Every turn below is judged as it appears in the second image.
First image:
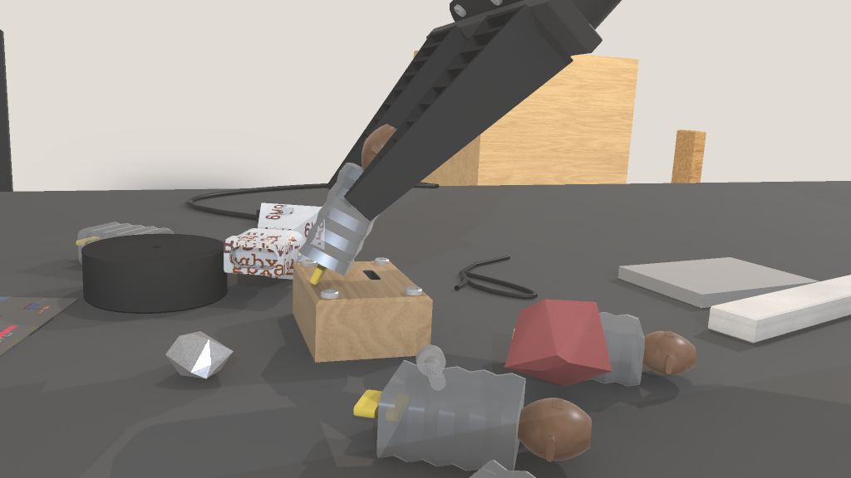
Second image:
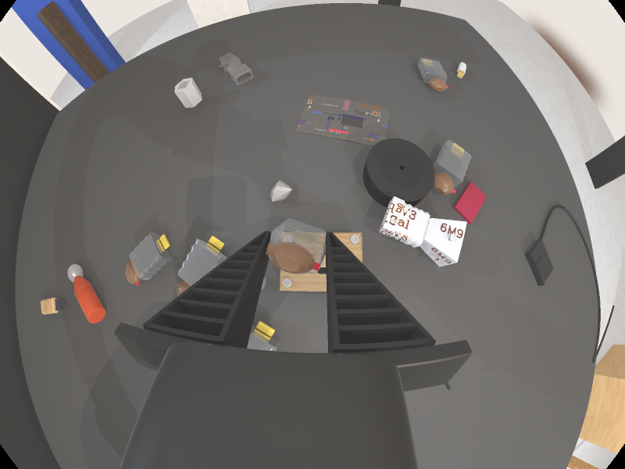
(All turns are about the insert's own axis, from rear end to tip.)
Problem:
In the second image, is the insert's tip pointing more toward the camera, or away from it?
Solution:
Away
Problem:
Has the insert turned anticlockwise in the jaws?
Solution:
No
